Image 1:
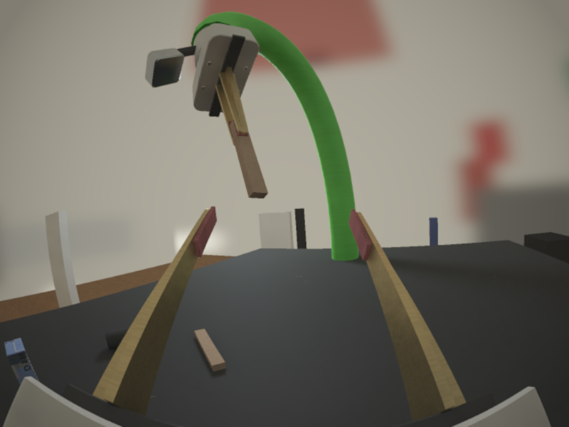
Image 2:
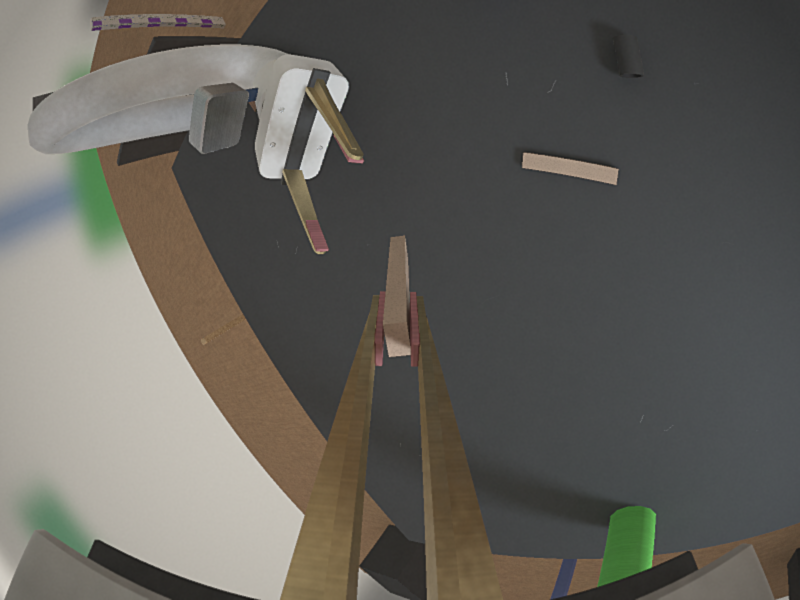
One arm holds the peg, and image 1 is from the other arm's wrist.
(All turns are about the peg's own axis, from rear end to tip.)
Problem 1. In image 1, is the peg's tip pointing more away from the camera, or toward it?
toward

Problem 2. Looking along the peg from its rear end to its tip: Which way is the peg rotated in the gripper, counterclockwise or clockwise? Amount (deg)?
counterclockwise, 9 deg

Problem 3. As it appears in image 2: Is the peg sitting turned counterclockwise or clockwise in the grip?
counterclockwise

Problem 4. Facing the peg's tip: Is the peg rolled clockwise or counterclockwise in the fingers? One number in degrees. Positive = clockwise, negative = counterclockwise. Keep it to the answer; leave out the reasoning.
9

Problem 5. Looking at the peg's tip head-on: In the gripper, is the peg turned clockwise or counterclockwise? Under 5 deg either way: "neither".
clockwise
